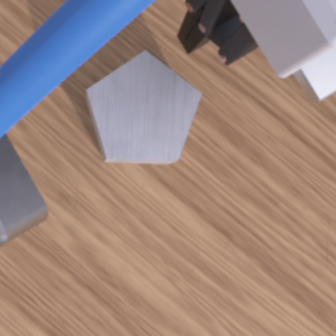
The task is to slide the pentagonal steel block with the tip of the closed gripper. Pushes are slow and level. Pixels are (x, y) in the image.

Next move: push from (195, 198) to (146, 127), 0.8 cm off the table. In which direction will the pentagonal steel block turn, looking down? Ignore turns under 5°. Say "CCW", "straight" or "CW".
straight
